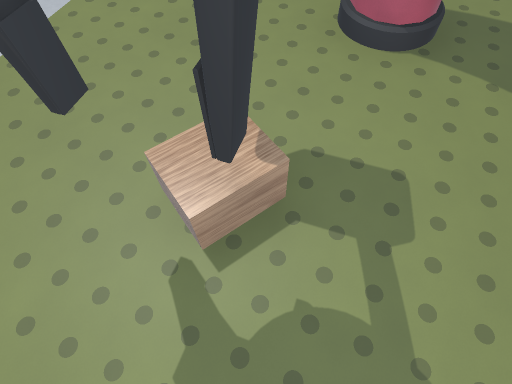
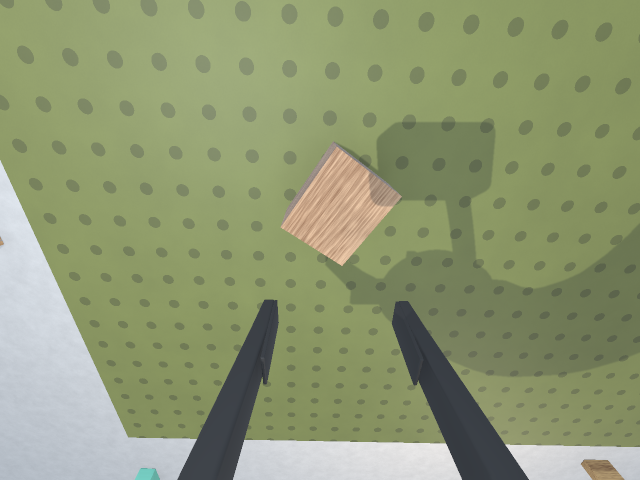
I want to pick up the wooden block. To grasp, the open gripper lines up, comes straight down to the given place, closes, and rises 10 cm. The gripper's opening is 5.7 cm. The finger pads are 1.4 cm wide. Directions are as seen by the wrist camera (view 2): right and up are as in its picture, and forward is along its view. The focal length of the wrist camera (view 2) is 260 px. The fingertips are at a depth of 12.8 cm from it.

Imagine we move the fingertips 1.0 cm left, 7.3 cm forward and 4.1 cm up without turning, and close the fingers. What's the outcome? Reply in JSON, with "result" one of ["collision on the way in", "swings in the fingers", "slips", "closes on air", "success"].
{"result": "collision on the way in"}
